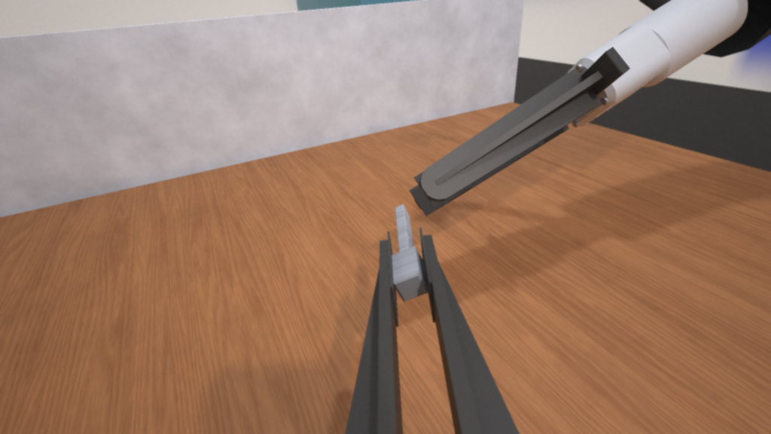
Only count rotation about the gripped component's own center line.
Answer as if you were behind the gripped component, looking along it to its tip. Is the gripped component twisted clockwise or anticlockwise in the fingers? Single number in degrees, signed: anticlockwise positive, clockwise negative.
18.3
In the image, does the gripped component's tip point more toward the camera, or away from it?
away
